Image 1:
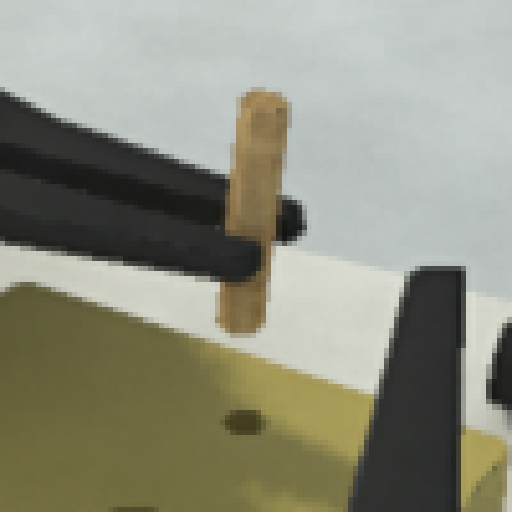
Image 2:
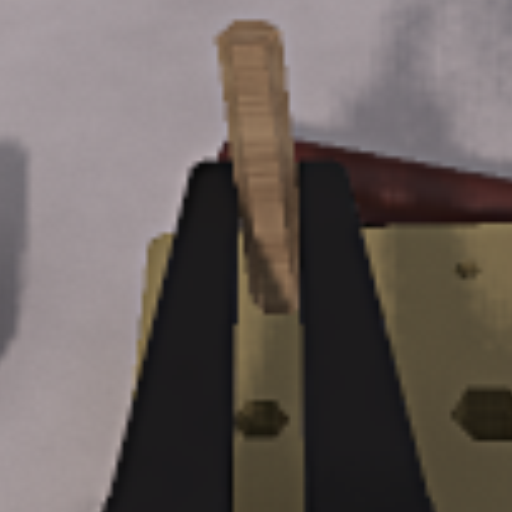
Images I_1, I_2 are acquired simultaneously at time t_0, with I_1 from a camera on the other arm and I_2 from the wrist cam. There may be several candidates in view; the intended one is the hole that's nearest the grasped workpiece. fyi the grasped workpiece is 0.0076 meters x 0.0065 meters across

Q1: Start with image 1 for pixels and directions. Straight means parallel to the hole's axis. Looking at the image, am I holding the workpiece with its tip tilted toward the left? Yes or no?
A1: Yes

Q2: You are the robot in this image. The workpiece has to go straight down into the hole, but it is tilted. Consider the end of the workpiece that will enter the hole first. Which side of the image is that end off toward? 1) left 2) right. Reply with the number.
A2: 1

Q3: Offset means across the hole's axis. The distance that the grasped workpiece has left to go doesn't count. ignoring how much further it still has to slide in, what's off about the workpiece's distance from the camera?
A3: it's too close

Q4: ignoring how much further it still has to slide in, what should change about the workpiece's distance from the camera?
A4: make it farther
